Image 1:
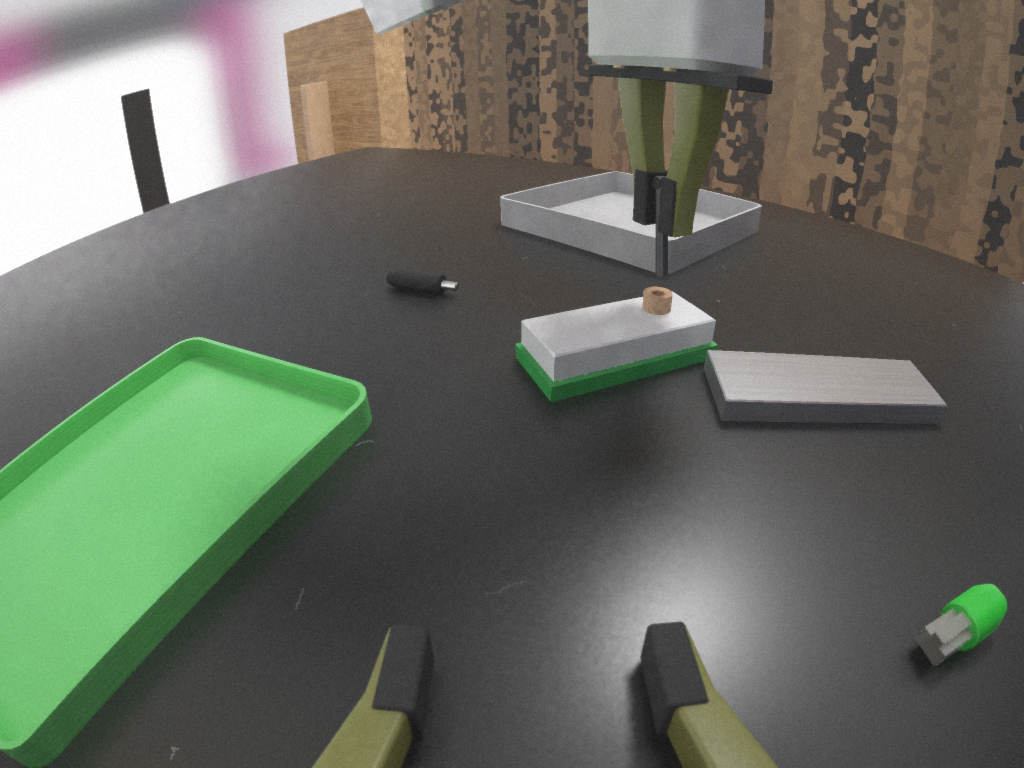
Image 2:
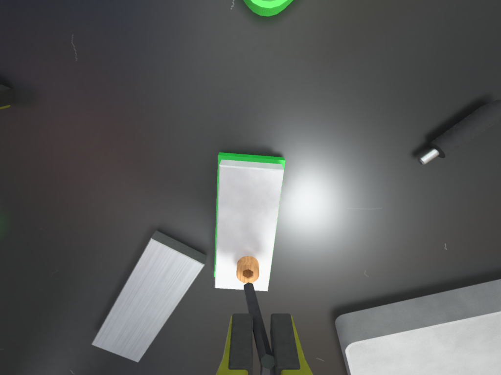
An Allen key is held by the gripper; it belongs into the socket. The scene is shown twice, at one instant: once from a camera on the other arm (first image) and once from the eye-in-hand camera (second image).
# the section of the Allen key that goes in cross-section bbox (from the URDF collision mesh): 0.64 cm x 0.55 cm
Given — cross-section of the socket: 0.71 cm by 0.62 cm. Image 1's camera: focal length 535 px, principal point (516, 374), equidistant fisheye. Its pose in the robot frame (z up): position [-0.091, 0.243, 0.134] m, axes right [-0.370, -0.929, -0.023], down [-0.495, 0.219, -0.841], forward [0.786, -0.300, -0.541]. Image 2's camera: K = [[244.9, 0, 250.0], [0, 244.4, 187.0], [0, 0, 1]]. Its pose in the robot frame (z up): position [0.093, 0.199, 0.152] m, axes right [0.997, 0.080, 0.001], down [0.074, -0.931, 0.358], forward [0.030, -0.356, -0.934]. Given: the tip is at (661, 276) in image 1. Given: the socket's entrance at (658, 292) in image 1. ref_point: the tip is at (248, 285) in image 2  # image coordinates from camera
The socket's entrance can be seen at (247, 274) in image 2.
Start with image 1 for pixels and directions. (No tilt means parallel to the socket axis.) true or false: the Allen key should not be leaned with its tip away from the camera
false
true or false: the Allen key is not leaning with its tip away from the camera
true
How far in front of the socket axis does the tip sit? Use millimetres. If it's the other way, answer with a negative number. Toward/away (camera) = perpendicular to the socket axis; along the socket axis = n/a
-1
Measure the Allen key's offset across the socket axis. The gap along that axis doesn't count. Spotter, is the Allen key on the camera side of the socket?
No
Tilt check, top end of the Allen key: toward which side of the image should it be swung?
Right
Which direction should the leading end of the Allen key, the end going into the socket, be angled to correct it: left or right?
left
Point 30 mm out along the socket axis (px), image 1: (663, 233)
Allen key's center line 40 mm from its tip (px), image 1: (661, 192)
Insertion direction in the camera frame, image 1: [0.02, 0.84, 0.54]
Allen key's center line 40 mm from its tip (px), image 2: (265, 355)
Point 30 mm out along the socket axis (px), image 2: (247, 315)
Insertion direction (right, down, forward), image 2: [0.00, -0.36, 0.93]
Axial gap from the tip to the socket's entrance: 8 mm
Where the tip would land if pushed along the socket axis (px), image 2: (248, 276)
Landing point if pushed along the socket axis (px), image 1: (660, 291)
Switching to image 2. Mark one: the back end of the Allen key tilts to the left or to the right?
right
